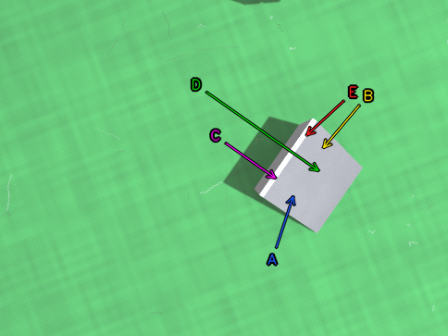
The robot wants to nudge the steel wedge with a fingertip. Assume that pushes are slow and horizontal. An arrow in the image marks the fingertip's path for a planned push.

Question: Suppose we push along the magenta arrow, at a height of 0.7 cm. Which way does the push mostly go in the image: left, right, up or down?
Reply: right

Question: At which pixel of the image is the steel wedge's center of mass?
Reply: [303, 173]

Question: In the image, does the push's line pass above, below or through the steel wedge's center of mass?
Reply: Below it

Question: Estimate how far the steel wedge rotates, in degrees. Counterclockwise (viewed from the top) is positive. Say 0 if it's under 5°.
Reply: 28
